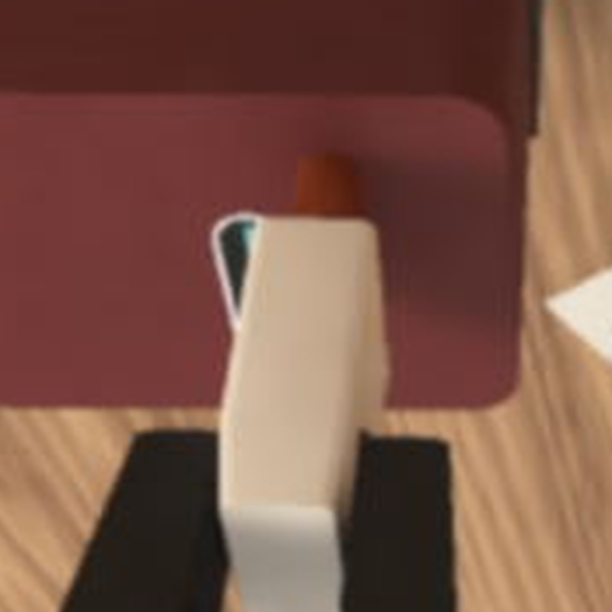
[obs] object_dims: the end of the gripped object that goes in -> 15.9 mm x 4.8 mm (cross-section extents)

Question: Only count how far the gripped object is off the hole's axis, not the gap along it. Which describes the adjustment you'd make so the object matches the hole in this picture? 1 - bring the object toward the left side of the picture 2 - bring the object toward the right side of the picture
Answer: 1
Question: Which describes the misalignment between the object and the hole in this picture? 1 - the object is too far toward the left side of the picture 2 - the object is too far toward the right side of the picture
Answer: 2
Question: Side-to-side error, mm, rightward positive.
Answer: 5 mm
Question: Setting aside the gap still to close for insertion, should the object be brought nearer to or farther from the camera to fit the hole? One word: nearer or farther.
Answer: farther
